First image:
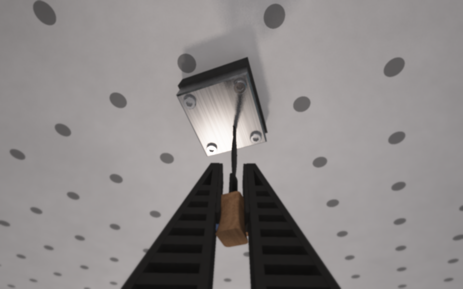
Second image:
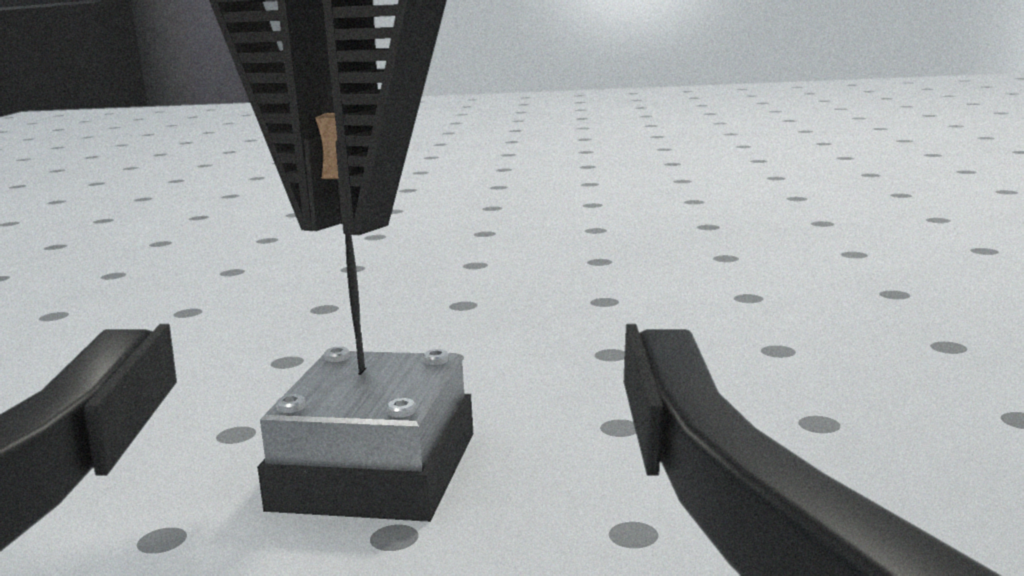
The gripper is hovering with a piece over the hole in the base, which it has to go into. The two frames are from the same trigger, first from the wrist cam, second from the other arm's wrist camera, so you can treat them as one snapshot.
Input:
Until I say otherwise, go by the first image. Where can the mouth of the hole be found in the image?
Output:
(234, 129)

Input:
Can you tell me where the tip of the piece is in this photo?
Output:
(234, 129)

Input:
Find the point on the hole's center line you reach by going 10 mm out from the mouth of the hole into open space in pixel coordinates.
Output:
(234, 138)

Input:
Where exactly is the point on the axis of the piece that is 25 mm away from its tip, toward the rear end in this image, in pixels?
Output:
(234, 157)

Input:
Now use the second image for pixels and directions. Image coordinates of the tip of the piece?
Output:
(361, 370)

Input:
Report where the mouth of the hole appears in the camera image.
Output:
(361, 371)

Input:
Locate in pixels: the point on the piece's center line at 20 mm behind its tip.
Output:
(354, 295)

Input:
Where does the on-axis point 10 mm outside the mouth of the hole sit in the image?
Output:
(358, 334)

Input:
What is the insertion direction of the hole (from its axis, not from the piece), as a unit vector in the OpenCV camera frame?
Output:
[0.04, 0.95, 0.30]

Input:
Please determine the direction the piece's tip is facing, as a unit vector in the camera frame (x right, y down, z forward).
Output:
[0.04, 0.95, 0.30]

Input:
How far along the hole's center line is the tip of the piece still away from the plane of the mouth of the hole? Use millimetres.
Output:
0.2 mm

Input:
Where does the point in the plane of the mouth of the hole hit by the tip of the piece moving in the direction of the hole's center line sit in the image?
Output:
(361, 371)

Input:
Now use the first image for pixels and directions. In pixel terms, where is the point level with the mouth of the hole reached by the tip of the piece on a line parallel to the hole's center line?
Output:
(234, 129)

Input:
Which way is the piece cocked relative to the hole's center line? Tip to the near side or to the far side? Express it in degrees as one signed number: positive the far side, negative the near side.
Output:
0

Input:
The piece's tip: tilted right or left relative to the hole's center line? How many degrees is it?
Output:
0 deg
